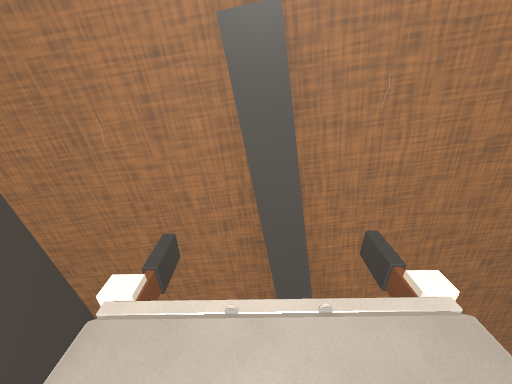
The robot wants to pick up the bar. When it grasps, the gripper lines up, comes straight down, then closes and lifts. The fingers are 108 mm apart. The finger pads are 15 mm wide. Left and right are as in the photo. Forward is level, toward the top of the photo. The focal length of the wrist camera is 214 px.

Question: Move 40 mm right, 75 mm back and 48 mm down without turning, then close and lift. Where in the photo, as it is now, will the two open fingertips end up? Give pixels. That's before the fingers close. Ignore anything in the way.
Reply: (249, 273) and (364, 271)

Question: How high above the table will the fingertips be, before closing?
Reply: 16 mm

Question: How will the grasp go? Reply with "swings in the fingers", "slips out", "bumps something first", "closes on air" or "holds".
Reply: swings in the fingers
